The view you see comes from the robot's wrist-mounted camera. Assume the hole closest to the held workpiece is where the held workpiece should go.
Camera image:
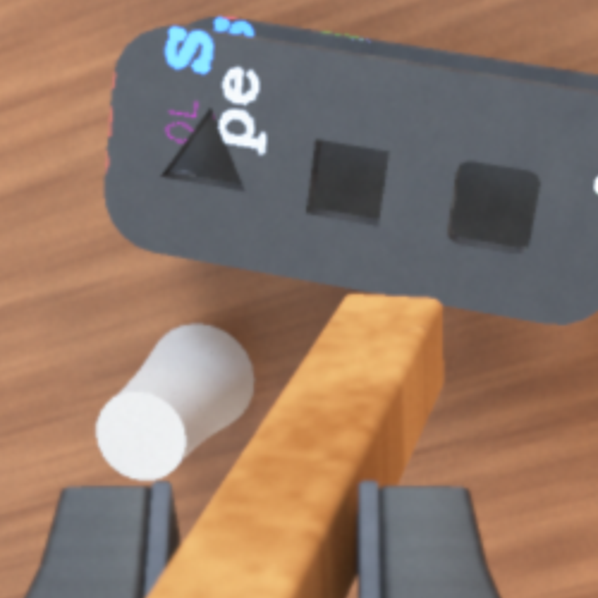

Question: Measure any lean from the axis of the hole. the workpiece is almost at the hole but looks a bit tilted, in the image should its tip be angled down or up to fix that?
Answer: its tip should be angled down.
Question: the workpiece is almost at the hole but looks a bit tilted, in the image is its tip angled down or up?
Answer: its tip is angled up.
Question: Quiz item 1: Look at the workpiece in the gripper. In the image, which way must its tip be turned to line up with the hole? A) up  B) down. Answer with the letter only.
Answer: B
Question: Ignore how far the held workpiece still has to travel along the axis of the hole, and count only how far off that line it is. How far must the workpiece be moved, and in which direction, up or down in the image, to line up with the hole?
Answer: 3 mm up
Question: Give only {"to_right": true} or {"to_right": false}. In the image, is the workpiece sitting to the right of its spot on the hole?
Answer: {"to_right": false}
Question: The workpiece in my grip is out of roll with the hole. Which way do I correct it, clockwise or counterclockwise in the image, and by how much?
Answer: Clockwise, by 8°.
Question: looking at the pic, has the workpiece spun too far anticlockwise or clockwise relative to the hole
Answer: anticlockwise
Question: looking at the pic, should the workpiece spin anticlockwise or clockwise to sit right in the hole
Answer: clockwise
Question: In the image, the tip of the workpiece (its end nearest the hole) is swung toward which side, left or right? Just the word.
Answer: right
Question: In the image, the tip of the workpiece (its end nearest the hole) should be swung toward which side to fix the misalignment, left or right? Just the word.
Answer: left
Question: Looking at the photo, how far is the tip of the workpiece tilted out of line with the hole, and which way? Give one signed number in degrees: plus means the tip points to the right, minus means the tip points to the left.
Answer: 3°
